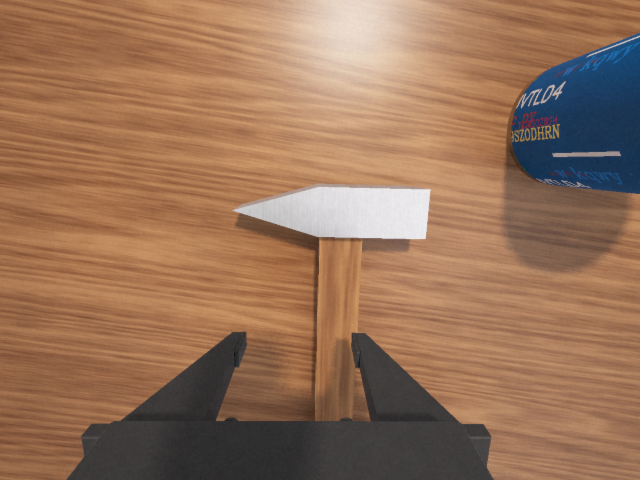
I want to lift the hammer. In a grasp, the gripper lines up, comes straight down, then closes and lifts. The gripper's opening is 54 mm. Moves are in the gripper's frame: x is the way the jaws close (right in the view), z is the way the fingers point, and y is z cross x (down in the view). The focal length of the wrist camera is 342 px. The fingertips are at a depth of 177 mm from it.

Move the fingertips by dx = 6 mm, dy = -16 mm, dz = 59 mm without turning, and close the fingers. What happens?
A finger hits the hammer on the way in.

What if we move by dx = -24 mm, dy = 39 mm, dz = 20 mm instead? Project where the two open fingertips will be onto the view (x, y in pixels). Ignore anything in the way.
[215, 380] and [305, 380]

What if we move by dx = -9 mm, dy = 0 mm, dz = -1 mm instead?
[229, 339] and [334, 340]

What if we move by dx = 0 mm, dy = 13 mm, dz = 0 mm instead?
[247, 361] and [350, 361]

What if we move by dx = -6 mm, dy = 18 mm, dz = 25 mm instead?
[244, 343] and [335, 344]

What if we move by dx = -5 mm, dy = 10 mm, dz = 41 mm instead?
[252, 320] and [336, 321]

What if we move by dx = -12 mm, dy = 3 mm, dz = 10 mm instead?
[228, 333] and [327, 334]

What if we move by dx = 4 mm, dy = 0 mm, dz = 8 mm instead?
[257, 330] and [357, 331]

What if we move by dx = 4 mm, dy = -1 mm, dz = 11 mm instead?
[257, 326] and [356, 327]
